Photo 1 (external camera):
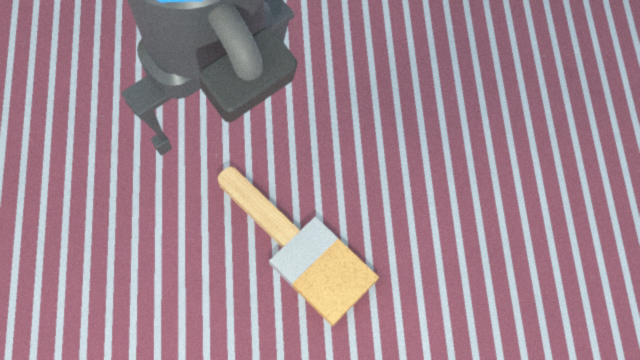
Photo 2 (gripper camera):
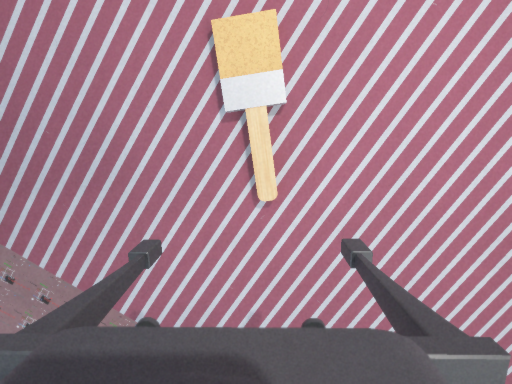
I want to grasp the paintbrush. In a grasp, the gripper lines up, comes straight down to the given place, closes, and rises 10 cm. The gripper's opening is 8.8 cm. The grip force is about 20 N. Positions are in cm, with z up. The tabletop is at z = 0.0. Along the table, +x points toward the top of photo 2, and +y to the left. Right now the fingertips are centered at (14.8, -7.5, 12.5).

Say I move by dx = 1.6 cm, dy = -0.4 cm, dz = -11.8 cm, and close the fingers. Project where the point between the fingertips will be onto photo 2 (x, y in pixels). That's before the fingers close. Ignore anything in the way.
(261, 177)

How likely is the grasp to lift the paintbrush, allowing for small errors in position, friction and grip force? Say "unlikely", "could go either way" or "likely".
likely

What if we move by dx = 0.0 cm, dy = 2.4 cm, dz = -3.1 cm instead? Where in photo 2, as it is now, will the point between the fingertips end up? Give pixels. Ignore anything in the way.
(214, 225)

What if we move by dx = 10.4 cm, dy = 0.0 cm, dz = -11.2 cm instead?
(256, 71)

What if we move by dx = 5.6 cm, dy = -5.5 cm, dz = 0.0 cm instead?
(373, 130)

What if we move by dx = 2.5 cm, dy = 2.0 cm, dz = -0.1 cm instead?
(207, 195)
